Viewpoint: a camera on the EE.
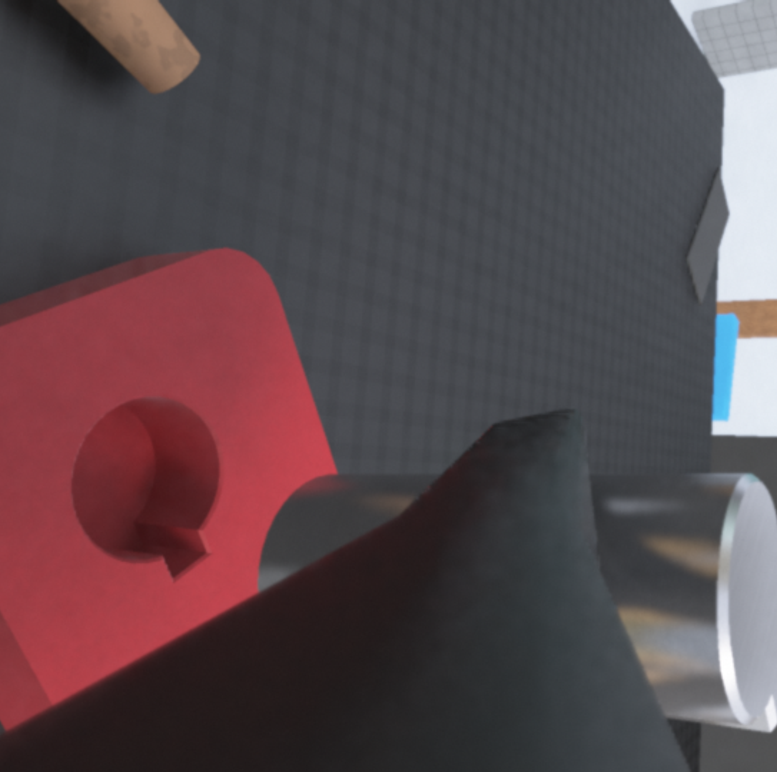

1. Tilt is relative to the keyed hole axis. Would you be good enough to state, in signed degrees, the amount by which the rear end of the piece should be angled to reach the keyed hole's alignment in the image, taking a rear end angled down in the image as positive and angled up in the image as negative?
+3°
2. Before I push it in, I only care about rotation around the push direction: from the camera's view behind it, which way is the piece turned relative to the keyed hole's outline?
Counterclockwise
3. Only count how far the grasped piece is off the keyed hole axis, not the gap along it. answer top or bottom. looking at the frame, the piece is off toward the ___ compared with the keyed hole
bottom
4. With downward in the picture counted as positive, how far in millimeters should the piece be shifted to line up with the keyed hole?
-9 mm
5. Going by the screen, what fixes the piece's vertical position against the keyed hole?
Bring it higher
